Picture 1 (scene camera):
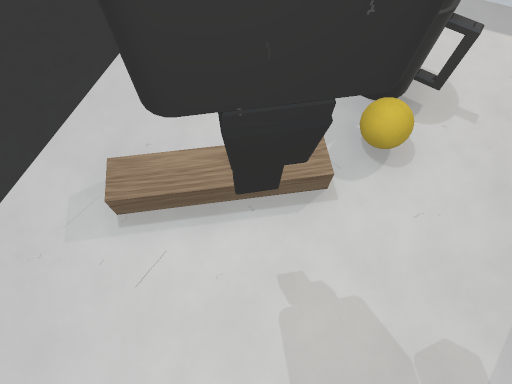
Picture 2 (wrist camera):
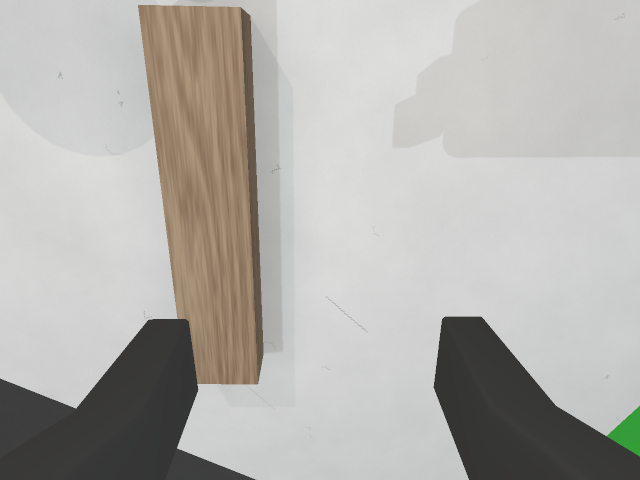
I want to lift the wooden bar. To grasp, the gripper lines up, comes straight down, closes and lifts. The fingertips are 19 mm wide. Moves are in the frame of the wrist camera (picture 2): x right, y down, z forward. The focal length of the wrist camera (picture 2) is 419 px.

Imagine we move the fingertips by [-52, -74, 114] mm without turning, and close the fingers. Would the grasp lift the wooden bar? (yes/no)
yes

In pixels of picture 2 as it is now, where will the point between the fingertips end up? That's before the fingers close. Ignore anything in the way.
[209, 136]

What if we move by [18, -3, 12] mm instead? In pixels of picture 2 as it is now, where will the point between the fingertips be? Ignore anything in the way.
[390, 330]

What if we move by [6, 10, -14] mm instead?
[349, 435]

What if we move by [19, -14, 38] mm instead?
[379, 274]

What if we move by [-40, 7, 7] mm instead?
[139, 380]
